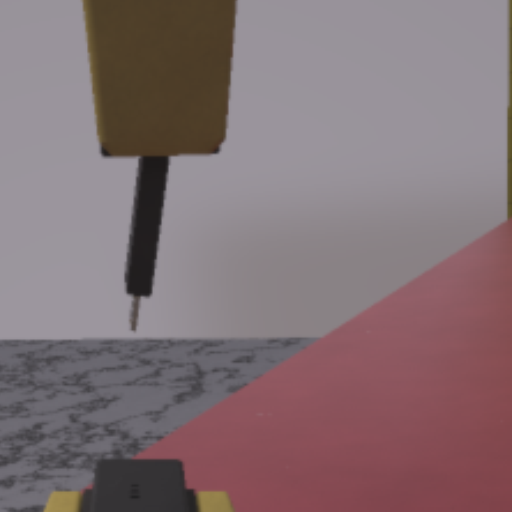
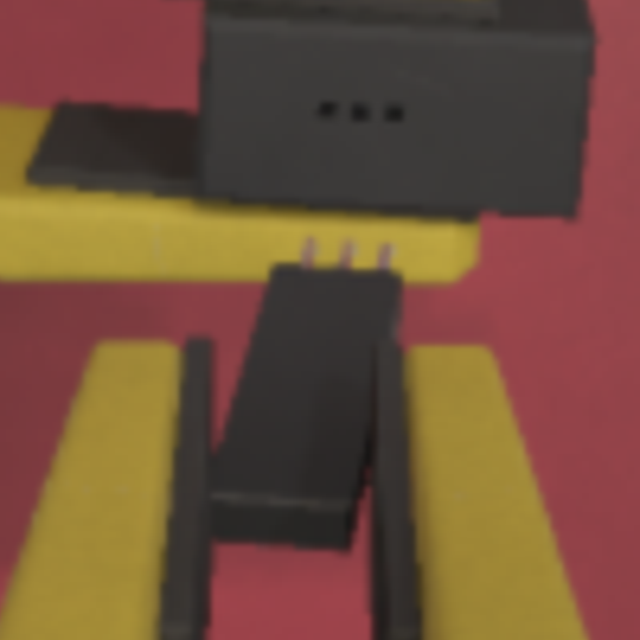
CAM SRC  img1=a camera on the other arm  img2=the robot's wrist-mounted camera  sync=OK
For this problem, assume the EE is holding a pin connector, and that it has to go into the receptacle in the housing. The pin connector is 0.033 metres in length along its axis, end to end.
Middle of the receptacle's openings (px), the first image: (135, 490)
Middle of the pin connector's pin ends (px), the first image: (132, 324)
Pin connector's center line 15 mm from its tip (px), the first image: (145, 222)
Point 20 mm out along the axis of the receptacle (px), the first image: (135, 364)
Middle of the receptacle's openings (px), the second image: (360, 113)
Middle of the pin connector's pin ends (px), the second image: (349, 245)
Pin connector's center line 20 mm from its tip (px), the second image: (307, 407)
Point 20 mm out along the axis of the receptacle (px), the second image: (364, 216)
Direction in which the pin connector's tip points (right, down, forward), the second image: [0.14, -0.52, 0.84]
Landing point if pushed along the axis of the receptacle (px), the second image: (345, 108)
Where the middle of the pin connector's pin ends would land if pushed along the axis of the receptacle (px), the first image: (132, 493)
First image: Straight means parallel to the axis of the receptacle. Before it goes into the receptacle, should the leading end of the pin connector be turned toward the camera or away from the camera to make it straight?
toward
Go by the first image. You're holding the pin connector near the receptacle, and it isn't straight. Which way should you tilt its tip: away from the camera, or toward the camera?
toward
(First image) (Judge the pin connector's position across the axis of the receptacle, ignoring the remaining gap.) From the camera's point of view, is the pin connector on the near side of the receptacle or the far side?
The near side.
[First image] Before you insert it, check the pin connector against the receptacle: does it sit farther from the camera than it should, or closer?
Closer
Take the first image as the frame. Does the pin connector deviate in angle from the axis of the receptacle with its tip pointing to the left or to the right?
Left
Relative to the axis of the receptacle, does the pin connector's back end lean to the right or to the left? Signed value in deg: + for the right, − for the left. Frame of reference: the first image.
7
